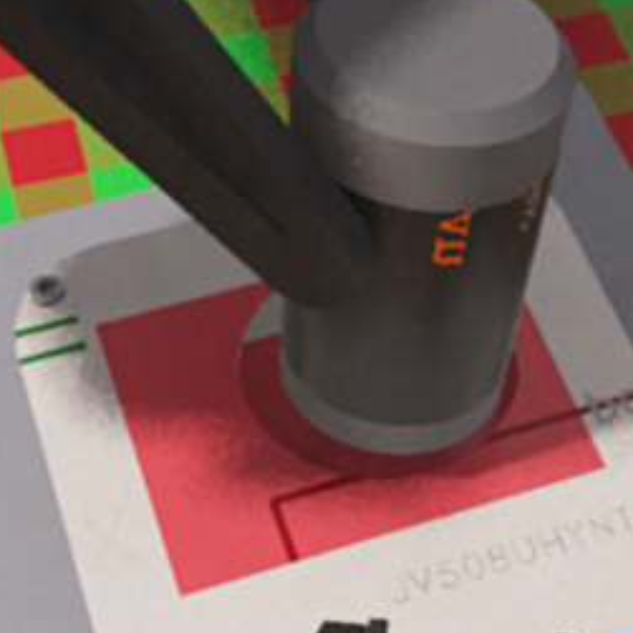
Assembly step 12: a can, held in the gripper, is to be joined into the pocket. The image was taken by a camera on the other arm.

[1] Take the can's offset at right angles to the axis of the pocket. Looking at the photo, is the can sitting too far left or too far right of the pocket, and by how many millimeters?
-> Too far right, 1.3 mm
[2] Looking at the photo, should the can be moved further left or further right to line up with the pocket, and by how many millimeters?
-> Further left, 1.3 mm
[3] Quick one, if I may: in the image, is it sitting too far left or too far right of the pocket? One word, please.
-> right
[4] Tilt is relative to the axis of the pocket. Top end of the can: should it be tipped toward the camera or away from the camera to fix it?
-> toward
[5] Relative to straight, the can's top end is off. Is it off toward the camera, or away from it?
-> away
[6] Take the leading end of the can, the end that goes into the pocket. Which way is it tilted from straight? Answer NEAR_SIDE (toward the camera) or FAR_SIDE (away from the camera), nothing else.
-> NEAR_SIDE
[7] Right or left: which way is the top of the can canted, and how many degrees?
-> Right, 4.2 degrees
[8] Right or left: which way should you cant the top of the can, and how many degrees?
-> Left, 4.2 degrees
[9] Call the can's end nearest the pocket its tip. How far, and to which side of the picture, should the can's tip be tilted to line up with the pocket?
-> 4.2° to the right
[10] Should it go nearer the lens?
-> No
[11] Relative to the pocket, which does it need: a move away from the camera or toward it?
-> away
